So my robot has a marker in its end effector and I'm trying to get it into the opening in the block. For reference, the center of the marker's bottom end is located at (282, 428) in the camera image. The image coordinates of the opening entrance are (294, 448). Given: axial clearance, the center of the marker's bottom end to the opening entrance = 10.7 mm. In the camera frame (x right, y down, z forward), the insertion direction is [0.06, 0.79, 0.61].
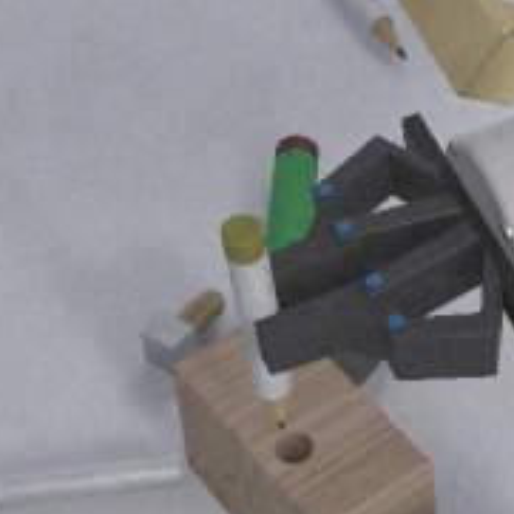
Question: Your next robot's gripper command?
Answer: Tilt the marker's top 2.8° to the right and 6.1° further from the camera, pivoting on its leading end. Move the marker 2.8 mm to the right and 0.9 mm further from the camera. Then push it straight in.
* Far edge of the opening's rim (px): (292, 432)
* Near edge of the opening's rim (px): (295, 463)
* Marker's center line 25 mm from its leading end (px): (272, 380)
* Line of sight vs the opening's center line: 39.4°
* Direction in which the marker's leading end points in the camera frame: [0.09, 0.72, 0.69]
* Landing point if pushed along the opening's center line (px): (285, 451)
